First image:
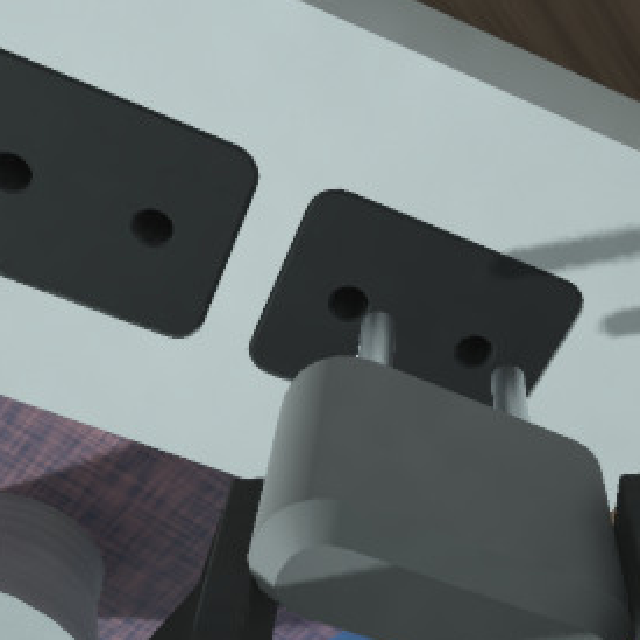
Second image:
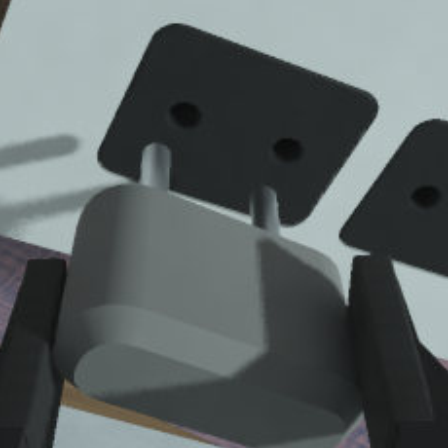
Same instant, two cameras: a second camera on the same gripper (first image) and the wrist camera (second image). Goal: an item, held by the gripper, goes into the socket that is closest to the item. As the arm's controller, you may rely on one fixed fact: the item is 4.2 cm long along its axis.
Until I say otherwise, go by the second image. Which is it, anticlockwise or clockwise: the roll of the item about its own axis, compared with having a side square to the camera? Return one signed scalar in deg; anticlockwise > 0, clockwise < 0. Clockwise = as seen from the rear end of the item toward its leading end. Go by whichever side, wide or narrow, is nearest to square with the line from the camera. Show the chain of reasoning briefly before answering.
Across its leading end, its midline runs from (144, 147) to (273, 199)
Square to the camera, that would run from (138, 174) to (283, 172)
So it's rolled about 28° clockwise
Answer: -28
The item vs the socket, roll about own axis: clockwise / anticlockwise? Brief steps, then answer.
Across its leading end, its midline runs from (144, 147) to (273, 199)
Matched to the socket, that would run from (143, 150) to (275, 196)
So it's rolled about 3° clockwise
Answer: Clockwise
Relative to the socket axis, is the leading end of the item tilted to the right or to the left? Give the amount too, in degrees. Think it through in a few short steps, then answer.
Leading end at (210, 173)
30 mm back along its center line: (212, 322)
If it were straight, that would be at (220, 326)
The difference has a component of 7.2 px to the left
At about 7.82 px/mm, that's 7.2 / 7.82 = 0.9 mm
Its rear end leans asin(0.9 / 30) = 2° that way, so its leading end points to the right
Answer: 2 deg right
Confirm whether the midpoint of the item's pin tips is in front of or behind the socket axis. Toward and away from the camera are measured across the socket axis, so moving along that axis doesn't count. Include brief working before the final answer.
The second image: leading end at (210, 173), socket at (236, 134)
The first image: leading end at (444, 350), socket at (413, 328)
Let g be the gap along the axis, d the offset away from the second image's camera, and s the offset to the right in the second image
s ≈ -4.7 mm
In the second image it looks 5.8 mm out along the axis: 0.61 g + 0.79 d + 0.02 s = 5.8
In the first image it looks 2.4 mm out along the axis: 0.56 g - 0.81 d + 0.15 s = 2.4
Solving: g = 7.7 mm, d = 1.5 mm
Answer: Behind
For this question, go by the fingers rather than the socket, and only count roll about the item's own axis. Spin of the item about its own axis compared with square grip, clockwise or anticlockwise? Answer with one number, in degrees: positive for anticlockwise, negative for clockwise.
-27
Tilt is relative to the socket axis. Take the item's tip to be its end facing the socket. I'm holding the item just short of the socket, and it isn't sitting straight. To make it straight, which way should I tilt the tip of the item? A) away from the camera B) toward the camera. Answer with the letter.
B
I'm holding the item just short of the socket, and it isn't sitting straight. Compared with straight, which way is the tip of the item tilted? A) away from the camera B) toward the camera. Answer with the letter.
A
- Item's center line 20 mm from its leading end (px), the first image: (445, 457)
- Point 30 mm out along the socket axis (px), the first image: (397, 480)
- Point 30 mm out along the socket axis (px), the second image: (251, 269)
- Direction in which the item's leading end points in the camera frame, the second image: [-0.01, -0.51, 0.86]
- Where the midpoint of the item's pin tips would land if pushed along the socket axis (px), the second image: (208, 144)
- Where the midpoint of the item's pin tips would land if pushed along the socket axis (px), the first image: (446, 317)
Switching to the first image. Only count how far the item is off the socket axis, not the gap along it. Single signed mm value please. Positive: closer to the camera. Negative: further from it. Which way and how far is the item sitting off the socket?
2.2
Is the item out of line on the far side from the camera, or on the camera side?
On the camera side, 2.2 mm.
